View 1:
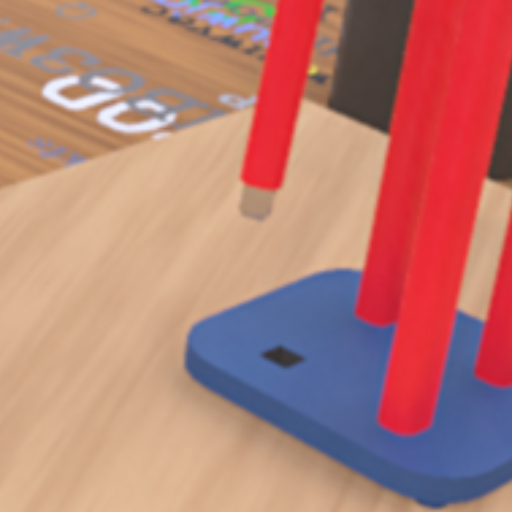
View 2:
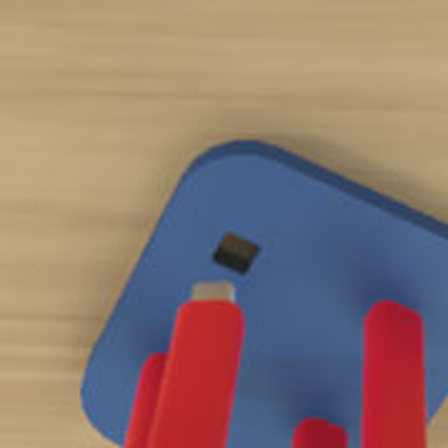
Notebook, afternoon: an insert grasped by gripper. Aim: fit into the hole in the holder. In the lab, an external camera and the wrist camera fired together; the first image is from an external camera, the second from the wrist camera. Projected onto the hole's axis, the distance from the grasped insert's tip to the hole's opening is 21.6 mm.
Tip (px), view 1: [254, 214]
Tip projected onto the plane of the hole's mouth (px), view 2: [232, 202]
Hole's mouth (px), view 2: [235, 253]
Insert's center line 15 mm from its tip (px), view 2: [202, 369]
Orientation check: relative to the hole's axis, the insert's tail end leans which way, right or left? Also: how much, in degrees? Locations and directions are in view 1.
2 degrees right
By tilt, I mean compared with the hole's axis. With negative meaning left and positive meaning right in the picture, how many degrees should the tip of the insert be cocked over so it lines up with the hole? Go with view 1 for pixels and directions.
2°
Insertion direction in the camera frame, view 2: [0.06, -0.56, 0.82]
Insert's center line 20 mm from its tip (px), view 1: [281, 88]
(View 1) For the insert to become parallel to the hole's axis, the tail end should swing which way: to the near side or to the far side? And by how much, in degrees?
2 degrees to the far side
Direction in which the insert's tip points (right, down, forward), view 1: [-0.13, 0.86, 0.49]
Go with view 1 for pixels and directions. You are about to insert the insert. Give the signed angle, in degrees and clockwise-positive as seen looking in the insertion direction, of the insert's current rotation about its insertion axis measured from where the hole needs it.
-32°
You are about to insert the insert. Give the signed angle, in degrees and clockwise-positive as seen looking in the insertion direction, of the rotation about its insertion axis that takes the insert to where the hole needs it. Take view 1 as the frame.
+32°
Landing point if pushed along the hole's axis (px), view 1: [232, 345]
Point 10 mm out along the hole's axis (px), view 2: [229, 294]
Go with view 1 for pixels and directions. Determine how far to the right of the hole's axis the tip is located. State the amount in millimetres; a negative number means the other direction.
-8
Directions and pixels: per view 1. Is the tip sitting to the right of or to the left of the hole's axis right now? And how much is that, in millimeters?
8 mm left
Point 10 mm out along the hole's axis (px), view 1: [293, 297]
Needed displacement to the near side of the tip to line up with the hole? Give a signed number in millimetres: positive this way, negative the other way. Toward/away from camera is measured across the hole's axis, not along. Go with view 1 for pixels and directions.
1
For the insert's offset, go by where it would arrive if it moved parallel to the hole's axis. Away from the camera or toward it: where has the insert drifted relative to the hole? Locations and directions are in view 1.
Away from it
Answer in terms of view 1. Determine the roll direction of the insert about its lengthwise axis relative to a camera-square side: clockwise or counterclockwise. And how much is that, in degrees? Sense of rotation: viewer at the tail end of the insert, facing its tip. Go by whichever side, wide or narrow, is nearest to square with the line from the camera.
Unclear from this view: somewhere between 19 degrees clockwise and 21 degrees counterclockwise. A closer look or another angle would help.
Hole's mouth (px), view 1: [282, 357]
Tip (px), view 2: [217, 292]
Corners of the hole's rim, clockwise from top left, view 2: [226, 230], [261, 246], [245, 276], [210, 260]
